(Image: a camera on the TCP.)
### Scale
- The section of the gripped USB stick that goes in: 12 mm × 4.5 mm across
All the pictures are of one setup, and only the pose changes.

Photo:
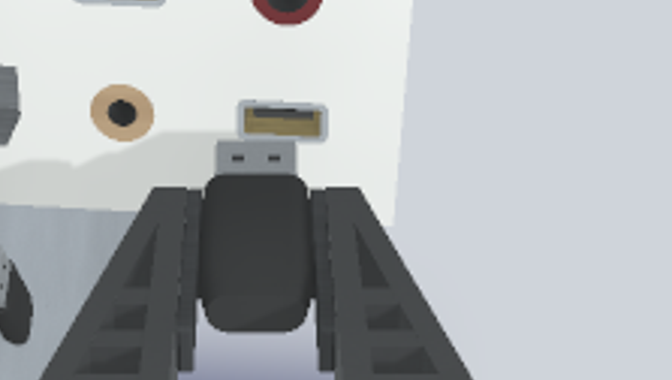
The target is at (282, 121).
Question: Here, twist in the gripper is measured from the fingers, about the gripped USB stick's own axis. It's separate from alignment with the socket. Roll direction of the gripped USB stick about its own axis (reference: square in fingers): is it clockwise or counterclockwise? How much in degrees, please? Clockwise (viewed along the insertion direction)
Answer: 0°
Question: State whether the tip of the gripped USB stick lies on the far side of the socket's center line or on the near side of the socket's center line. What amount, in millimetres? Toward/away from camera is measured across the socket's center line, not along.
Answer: 0 mm
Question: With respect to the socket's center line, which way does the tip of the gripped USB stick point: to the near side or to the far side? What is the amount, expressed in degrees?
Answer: 1° to the far side
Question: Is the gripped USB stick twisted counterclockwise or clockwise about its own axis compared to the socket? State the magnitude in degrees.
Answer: 1° counterclockwise
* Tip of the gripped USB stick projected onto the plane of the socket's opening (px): (261, 118)
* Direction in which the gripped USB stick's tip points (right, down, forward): [0.00, -0.52, 0.85]

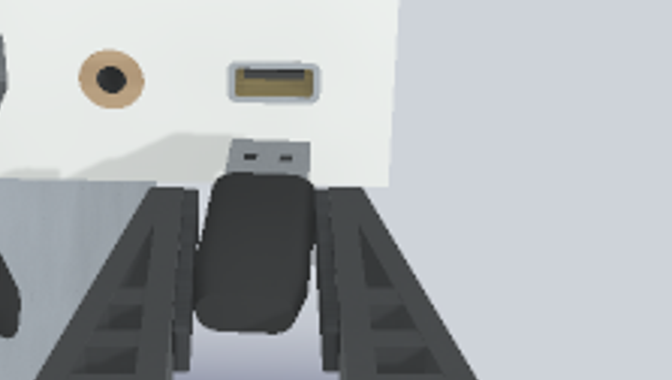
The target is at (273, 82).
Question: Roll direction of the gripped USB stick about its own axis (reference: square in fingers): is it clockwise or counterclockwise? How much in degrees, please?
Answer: 0°
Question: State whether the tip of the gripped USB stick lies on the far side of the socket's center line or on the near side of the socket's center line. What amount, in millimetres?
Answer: 6 mm to the far side
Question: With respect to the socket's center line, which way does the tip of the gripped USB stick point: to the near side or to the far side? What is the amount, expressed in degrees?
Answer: 0°
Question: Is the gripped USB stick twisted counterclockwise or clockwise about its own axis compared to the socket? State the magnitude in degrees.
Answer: 0°
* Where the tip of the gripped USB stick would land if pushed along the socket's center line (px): (273, 115)
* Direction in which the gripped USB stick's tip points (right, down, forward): [0.09, -0.52, 0.85]

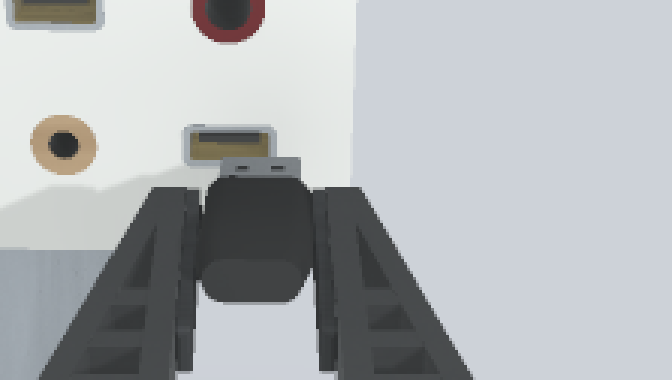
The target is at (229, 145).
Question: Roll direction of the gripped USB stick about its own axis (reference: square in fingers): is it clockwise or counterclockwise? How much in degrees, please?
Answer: 0°
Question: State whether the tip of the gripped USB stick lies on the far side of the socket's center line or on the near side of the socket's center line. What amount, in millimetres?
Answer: 2 mm to the far side
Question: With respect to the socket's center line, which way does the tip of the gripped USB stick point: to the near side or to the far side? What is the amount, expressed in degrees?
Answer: 5° to the far side
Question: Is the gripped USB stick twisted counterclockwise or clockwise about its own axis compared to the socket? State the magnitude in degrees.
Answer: 0°
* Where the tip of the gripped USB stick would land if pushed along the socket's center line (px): (261, 158)
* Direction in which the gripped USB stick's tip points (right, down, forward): [0.03, -0.36, 0.93]

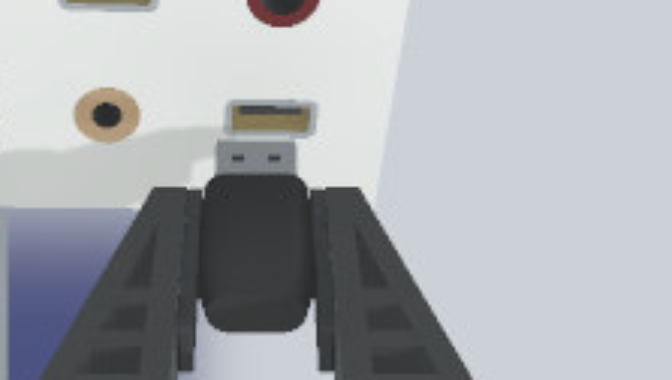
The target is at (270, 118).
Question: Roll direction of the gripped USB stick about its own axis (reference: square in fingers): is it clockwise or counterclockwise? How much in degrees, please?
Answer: 0°
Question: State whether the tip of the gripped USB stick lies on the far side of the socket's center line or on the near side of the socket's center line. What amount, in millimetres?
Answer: 1 mm to the near side
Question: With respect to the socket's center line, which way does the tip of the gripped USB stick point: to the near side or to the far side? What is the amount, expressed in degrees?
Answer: 8° to the far side
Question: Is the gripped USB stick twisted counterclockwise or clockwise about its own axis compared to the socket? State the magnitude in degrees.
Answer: 4° counterclockwise
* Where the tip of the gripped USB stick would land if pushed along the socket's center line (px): (251, 118)
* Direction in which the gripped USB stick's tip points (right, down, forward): [0.00, -0.52, 0.85]

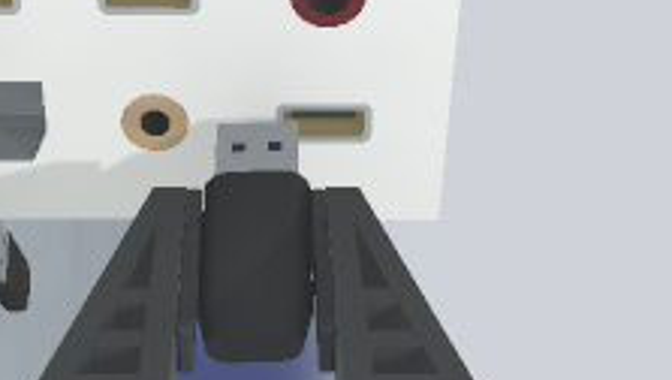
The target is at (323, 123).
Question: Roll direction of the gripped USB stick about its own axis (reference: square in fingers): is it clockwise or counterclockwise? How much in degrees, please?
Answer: 4° counterclockwise
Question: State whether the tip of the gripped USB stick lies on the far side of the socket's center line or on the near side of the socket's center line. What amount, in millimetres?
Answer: 1 mm to the near side
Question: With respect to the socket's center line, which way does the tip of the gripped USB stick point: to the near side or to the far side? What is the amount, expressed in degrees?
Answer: 7° to the near side
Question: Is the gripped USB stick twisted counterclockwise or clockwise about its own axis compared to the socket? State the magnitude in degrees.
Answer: 4° counterclockwise
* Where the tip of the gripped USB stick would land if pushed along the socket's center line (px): (258, 122)
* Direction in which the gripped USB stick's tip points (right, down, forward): [0.01, -0.70, 0.72]

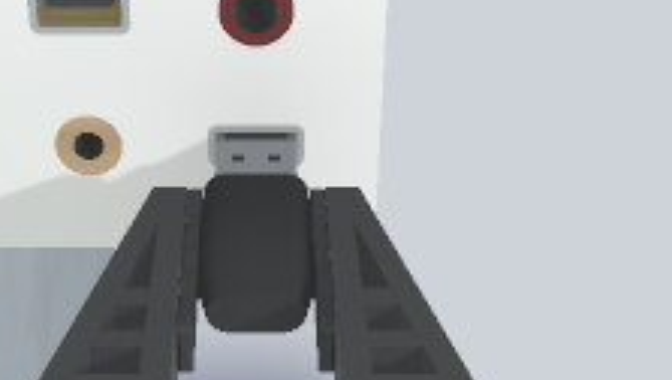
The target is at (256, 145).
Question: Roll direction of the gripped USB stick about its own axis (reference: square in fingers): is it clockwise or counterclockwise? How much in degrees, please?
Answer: 0°
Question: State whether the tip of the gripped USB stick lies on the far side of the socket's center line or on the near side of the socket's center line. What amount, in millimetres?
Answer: 0 mm
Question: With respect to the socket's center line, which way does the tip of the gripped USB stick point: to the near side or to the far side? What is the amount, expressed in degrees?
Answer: 0°
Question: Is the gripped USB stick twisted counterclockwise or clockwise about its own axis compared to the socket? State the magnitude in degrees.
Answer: 0°
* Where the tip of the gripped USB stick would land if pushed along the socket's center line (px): (256, 145)
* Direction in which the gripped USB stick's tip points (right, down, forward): [0.00, -0.52, 0.85]

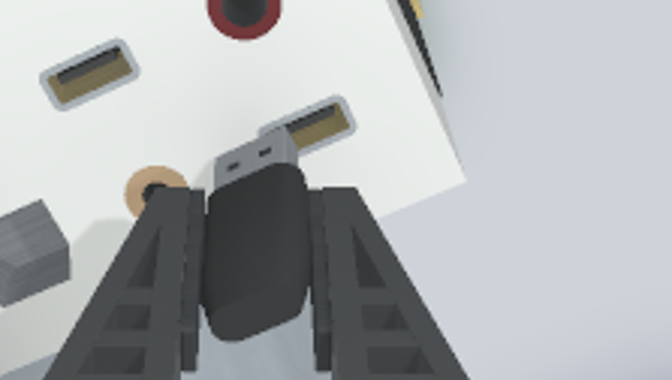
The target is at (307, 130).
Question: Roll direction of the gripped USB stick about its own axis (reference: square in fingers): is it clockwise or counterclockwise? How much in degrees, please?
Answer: 27° counterclockwise
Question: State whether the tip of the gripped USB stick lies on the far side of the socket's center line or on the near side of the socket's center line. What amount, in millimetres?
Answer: 2 mm to the far side
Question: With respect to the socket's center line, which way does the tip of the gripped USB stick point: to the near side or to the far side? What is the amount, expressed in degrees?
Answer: 5° to the near side
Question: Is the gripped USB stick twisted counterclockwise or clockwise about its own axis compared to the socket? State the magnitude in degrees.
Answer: 2° counterclockwise
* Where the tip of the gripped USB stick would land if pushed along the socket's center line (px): (256, 146)
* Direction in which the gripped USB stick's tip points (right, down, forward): [0.00, -0.52, 0.85]

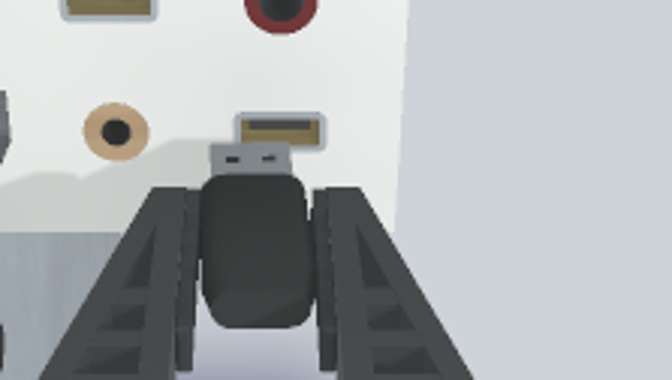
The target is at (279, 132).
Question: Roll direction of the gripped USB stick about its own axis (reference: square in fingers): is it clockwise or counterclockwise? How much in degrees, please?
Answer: 0°
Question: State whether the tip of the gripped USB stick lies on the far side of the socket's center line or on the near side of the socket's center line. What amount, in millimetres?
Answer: 0 mm
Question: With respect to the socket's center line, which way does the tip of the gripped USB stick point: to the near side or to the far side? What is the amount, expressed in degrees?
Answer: 1° to the far side
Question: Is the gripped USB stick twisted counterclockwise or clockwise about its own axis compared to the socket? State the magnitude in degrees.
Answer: 0°
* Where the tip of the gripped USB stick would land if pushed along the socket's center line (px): (249, 132)
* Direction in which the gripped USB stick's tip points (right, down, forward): [-0.04, -0.50, 0.87]
